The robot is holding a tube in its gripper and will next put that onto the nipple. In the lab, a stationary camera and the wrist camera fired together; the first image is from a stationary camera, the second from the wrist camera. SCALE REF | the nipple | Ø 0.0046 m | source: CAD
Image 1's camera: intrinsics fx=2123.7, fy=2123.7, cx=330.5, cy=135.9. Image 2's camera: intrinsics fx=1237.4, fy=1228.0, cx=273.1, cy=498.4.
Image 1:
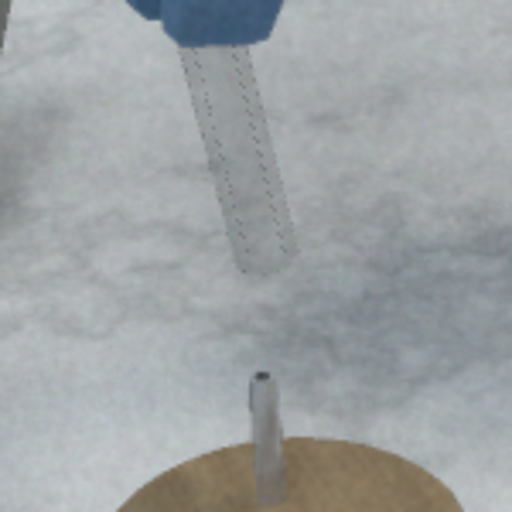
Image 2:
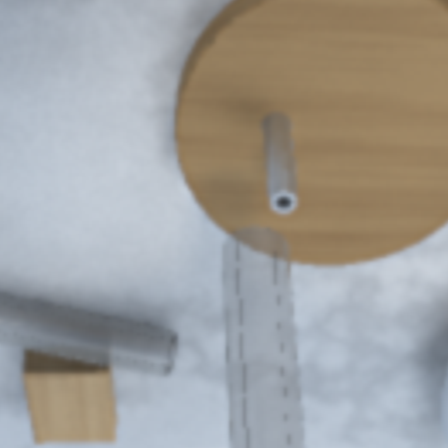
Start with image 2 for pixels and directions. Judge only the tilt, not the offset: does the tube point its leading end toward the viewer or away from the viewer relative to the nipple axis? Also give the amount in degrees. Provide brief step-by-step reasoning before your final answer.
If it were straight, the tube would be seen about 38° from end-on
It's seen about 47° from end-on
Its tail end leans 47 - 38 = 9° away from the viewer, so its leading end points toward the viewer
Answer: 9° toward
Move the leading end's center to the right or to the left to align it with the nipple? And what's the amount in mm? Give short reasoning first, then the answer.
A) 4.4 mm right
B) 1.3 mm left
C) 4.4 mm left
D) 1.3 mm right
Leading end at [255, 248], nipple at [283, 202]
Gap along the axis ≈ 15.3 mm
Pushed straight on, it lands at [250, 180]
Its miss has a component of 31.1 px to the left
Scale that way ≈ 7.07 px/mm
Offset = 31.1 / 7.07 = 4.4 mm
Answer: A
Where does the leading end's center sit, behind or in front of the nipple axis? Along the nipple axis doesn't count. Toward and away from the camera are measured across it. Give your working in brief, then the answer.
Image 2: leading end at [255, 248], nipple at [283, 202]
Image 1: leading end at [266, 258], nipple at [262, 376]
Let g be the gap along the axis, d the offset away from image 2's camera, and s the offset to the right in image 2
s ≈ -4.4 mm
In image 2 it looks 5.5 mm out along the axis: 0.59 g + 0.81 d + 0.02 s = 5.5
In image 1 it looks 16.0 mm out along the axis: 0.86 g - 0.21 d - 0.47 s = 16.0
Solving: g = 15.2 mm, d = -4.2 mm
Answer: in front
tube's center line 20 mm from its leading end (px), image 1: [235, 132]
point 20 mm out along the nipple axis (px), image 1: [251, 248]
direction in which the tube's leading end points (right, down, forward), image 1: [0.20, 0.86, 0.48]
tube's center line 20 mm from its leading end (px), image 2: [262, 367]
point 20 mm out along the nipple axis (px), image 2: [291, 292]
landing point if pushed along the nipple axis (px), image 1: [274, 354]
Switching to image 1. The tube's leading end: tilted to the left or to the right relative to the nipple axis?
right
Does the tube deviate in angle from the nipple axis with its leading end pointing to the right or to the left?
right
